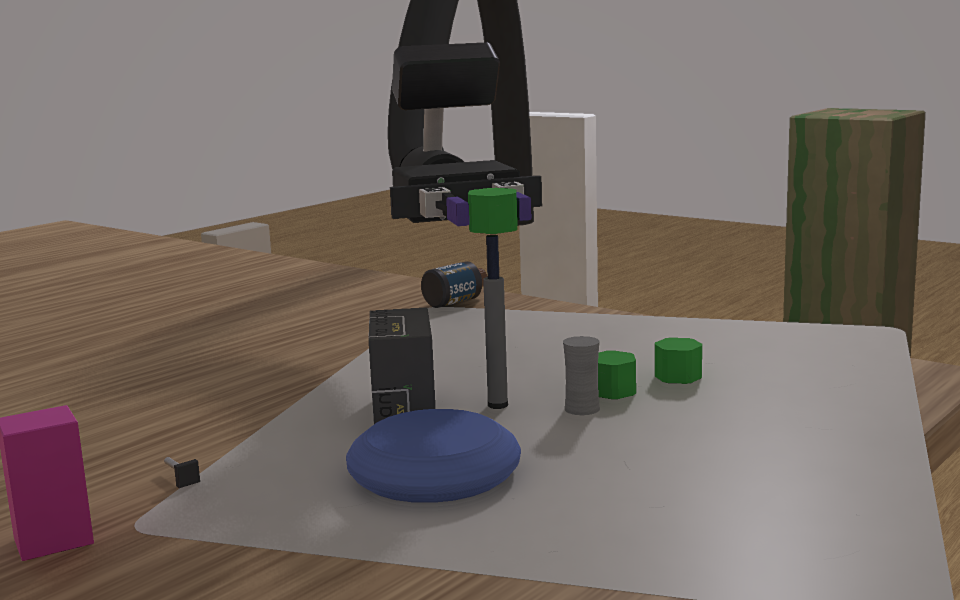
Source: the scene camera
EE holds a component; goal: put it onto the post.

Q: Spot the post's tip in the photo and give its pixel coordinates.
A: (492, 235)
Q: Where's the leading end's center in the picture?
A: (493, 229)
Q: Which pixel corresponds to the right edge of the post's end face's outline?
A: (498, 235)
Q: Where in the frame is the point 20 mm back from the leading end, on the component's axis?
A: (492, 197)
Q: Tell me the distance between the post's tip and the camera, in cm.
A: 69.1 cm
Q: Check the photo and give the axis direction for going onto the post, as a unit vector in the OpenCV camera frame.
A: [0.04, 0.97, 0.25]
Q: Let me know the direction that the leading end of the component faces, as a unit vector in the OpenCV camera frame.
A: [0.04, 0.97, 0.25]
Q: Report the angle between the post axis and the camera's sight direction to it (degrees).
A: 79 degrees
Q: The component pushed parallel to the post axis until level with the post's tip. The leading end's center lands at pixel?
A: (493, 234)
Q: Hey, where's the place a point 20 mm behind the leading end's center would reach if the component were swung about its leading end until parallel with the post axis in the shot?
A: (492, 197)
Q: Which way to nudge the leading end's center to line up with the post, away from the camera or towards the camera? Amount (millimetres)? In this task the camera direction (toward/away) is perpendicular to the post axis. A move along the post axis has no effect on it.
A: Can't tell exactly from this view: somewhere between 10.0 mm towards and 4.0 mm away. A closer look or another angle would help.
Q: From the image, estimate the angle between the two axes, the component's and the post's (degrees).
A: 0 degrees
